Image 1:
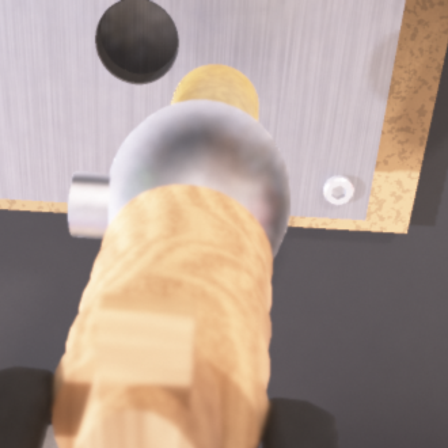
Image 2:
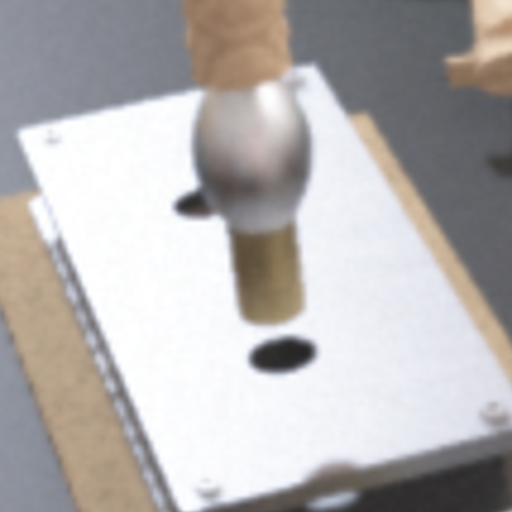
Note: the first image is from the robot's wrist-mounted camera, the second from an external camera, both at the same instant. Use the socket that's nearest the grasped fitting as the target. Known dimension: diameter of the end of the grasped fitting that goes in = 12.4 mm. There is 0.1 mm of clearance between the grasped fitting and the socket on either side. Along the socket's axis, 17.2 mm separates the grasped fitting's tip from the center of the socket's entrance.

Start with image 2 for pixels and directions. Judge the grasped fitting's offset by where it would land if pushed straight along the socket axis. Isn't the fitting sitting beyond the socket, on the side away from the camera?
No

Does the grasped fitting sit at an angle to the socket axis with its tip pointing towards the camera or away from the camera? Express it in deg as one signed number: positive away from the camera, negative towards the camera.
-2.5

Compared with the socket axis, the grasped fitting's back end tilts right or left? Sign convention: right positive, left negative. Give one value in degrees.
0.6

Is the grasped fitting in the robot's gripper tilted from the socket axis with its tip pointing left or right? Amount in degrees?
Left, 0.6°
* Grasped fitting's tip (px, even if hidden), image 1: (215, 107)
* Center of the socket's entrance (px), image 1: (137, 42)
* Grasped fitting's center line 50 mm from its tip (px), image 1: (182, 284)
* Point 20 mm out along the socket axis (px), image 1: (123, 87)
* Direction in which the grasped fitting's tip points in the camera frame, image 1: [0.10, -0.60, 0.79]
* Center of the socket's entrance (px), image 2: (282, 355)
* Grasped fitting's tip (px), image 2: (272, 310)
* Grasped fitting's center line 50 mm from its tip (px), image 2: (238, 47)
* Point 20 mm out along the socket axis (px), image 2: (269, 257)
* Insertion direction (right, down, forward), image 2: [0.11, 0.92, 0.38]
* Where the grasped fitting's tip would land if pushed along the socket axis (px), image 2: (283, 395)
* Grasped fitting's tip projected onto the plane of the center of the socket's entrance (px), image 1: (218, 67)
